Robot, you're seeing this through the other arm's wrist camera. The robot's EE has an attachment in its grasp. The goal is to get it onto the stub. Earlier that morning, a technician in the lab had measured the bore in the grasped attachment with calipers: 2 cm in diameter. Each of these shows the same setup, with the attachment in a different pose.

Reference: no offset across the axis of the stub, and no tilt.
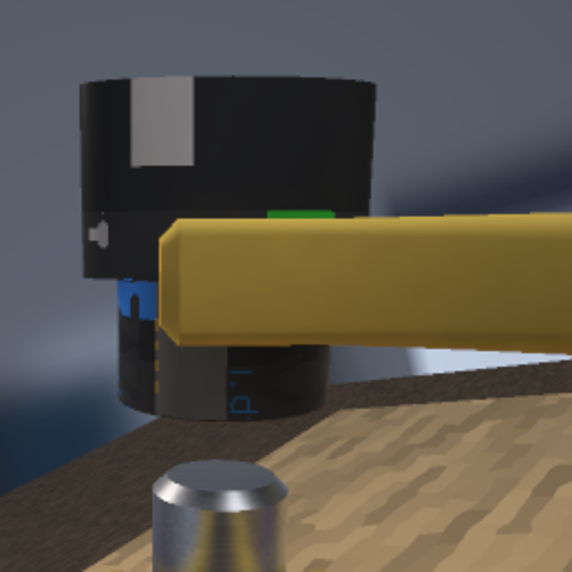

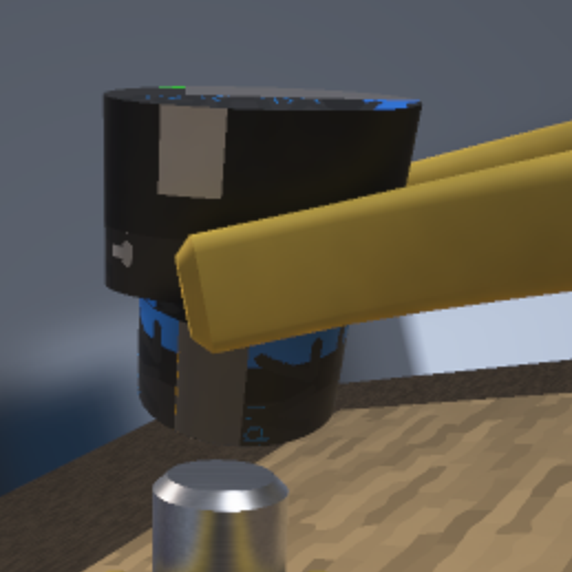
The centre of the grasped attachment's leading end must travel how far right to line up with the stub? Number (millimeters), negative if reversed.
-2

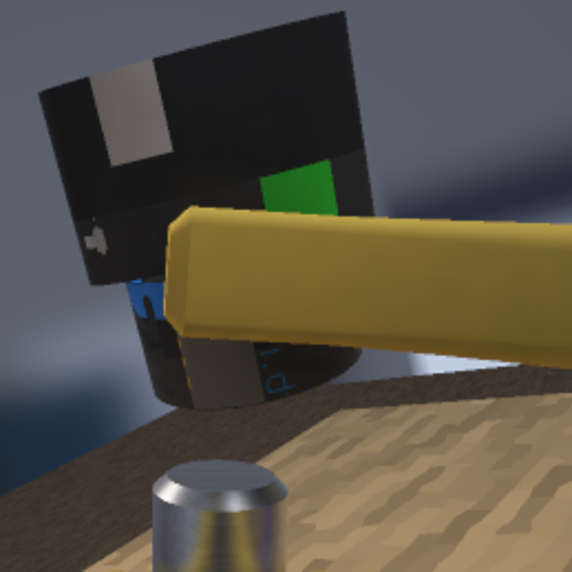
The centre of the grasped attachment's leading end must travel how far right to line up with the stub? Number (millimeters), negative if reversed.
-4

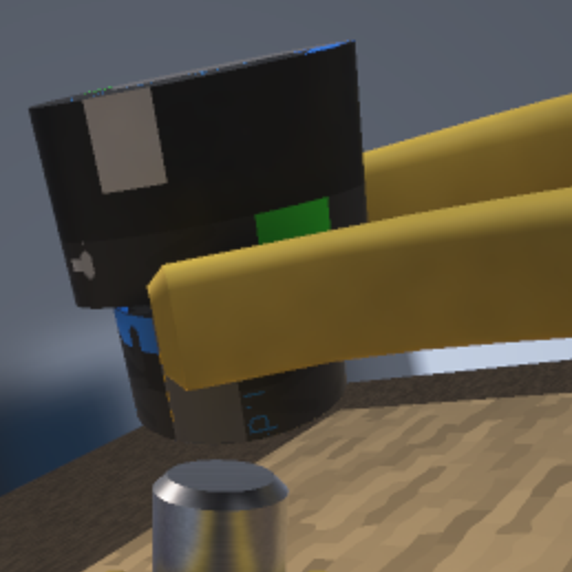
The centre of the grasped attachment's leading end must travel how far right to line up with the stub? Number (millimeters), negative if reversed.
-2

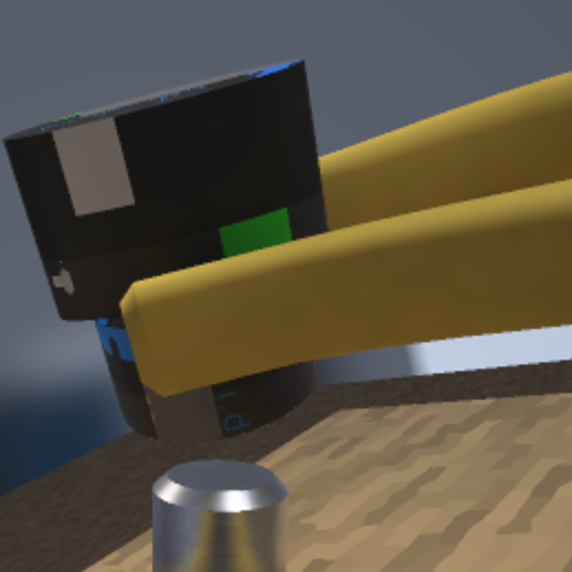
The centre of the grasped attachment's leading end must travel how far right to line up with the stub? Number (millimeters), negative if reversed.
1

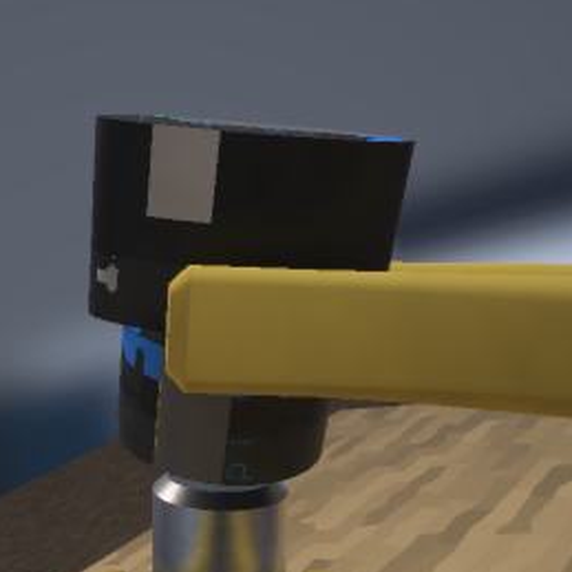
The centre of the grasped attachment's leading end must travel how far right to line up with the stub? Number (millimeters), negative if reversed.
0
